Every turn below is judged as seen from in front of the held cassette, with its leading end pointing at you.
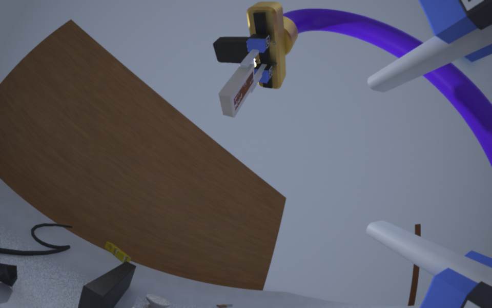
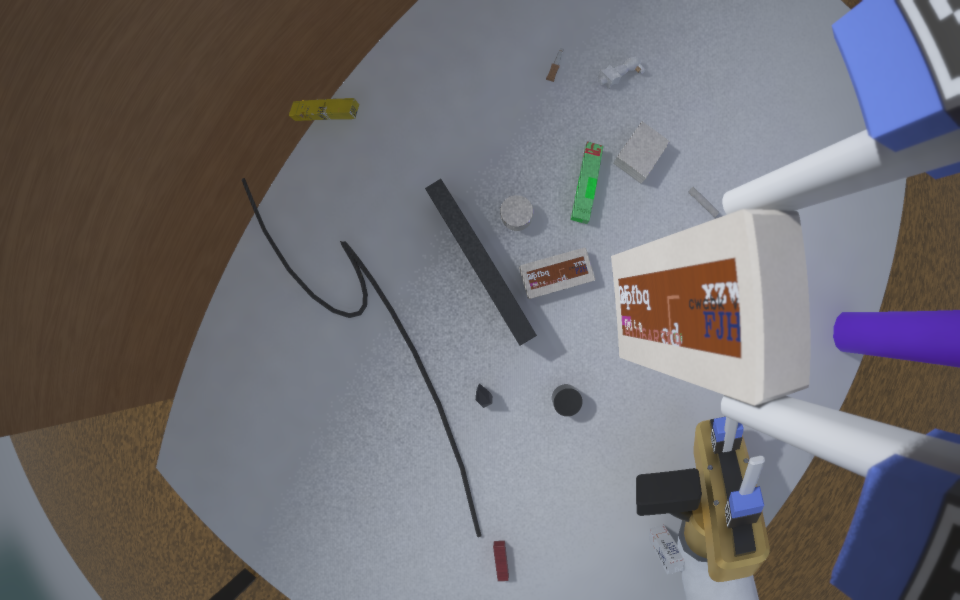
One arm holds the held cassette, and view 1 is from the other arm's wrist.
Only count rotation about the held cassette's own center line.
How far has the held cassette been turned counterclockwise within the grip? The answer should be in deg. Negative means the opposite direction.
-6
